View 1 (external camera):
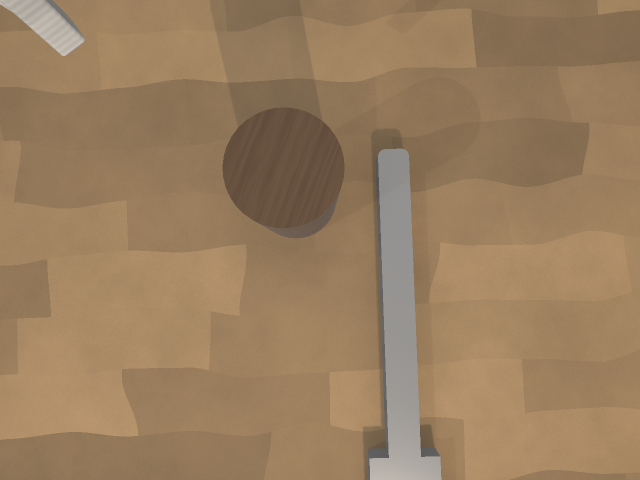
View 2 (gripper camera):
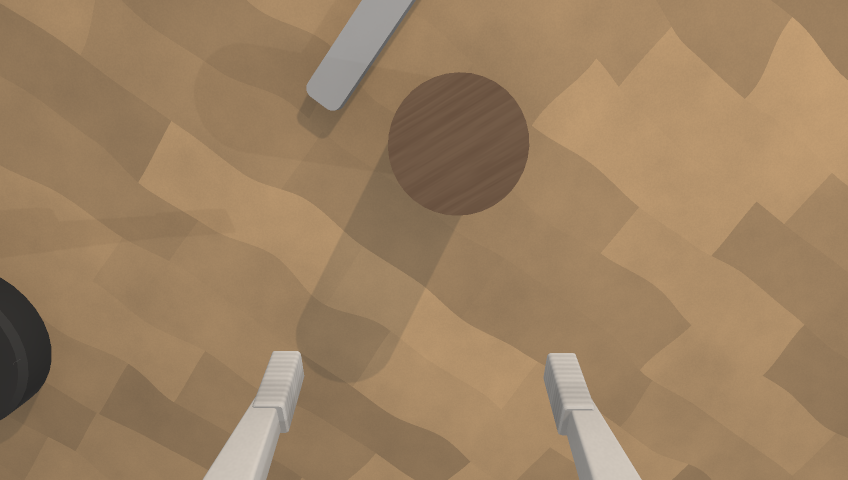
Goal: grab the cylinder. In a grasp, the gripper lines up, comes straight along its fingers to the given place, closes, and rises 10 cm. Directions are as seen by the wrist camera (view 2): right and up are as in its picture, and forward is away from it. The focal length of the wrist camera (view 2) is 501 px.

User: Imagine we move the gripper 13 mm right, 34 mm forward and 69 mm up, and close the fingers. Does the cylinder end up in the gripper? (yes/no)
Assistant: yes
